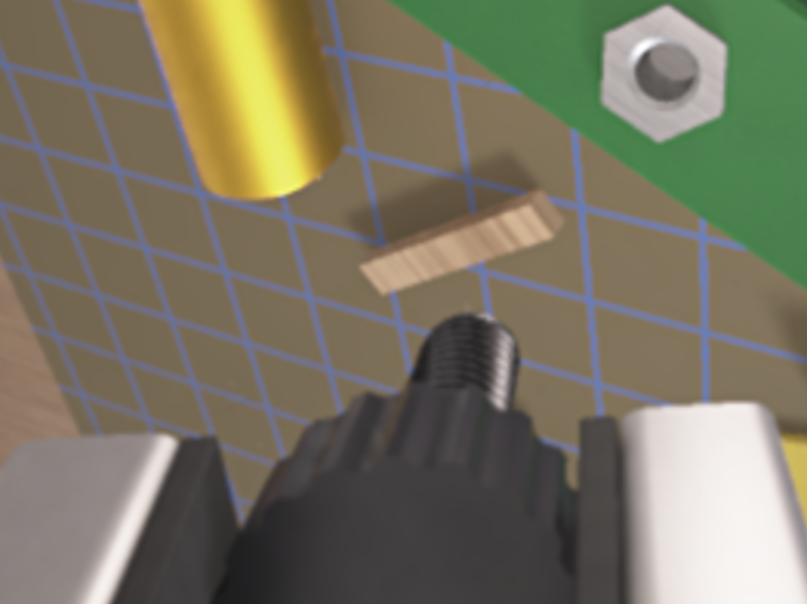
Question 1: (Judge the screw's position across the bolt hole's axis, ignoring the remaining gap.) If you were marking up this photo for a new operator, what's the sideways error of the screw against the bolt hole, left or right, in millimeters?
Left, 3.6 mm
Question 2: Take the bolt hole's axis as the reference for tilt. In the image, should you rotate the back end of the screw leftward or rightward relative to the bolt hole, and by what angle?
Leftward, 11.7°
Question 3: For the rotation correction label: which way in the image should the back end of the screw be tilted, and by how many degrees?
Left, 11.7°
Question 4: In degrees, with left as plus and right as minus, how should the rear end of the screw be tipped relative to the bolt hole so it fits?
+11.7°
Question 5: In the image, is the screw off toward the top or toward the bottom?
Bottom
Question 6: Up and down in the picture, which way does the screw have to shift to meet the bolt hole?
Up
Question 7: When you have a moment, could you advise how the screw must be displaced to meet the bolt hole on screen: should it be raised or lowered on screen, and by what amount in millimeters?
Raised, 5.0 mm
